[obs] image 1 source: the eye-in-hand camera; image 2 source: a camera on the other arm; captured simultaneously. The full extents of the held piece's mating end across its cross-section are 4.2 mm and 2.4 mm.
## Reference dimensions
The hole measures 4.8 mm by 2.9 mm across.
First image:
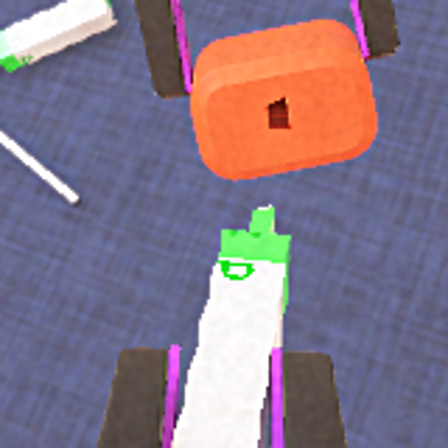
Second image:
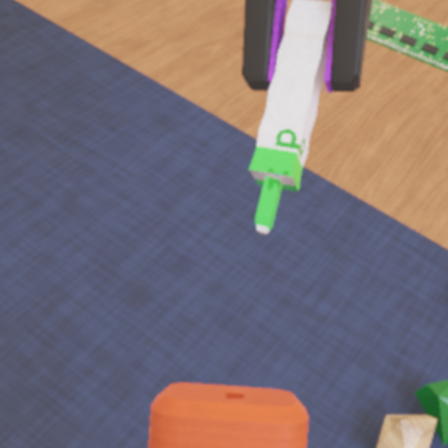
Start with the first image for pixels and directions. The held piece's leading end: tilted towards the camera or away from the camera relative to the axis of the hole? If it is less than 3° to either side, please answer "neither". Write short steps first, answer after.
Leading end at (265, 213)
30 mm back along its center line: (228, 408)
If it were straight, that would be at (270, 352)
The difference has a component of 59.0 px away from the camera
At about 9.87 px/mm, that's 59.0 / 9.87 = 6.0 mm
Its rear end leans asin(6.0 / 30) = 12° that way, so its leading end points towards the camera
Answer: towards
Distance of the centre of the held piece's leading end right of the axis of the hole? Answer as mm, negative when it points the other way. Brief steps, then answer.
Leading end at (265, 213), hole at (278, 115)
Gap along the axis ≈ 27.1 mm
Pushed straight in, it lands at (262, 130)
Its miss has a component of 17.0 px left
Scale that way ≈ 7.22 px/mm
Offset = 17.0 / 7.22 = 2.4 mm
Answer: -2.4
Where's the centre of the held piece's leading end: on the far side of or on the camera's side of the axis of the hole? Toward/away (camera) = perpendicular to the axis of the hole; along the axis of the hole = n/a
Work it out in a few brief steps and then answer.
The first image: leading end at (265, 213), hole at (278, 115)
The second image: leading end at (262, 232), hole at (235, 395)
Let g be the gap along the axis, d the offset away from the first image's camera, and s the offset to the right in the first image
s ≈ -2.4 mm
In the first image it looks 11.1 mm out along the axis: 0.34 g + 0.94 d + 0.02 s = 11.1
In the second image it looks 26.8 mm out along the axis: 0.98 g + 0.21 d + 0.03 s = 26.8
Solving: g = 27.0 mm, d = 2.1 mm
Answer: far side
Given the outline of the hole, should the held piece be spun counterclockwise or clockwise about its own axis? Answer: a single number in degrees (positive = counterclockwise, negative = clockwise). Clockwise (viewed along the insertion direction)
13
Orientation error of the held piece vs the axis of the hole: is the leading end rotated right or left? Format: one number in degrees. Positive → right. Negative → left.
8
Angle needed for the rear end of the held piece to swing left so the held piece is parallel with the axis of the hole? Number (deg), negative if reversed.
-8
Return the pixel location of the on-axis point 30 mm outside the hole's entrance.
(285, 206)
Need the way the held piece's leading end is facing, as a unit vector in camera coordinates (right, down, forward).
[0.13, -0.38, 0.92]
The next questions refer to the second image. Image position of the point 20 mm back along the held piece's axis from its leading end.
(288, 122)
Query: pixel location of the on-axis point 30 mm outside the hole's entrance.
(247, 213)
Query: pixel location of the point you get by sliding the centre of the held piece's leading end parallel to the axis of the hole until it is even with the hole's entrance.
(251, 394)
